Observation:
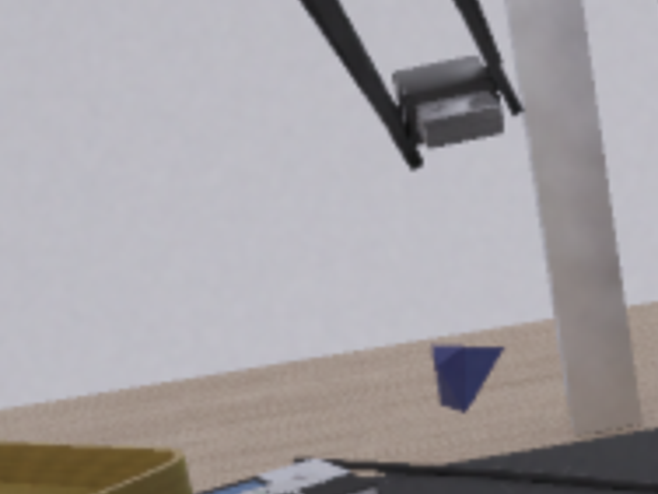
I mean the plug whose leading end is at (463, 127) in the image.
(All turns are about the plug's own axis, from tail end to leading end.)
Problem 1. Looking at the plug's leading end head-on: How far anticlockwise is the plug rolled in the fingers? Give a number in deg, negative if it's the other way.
-17
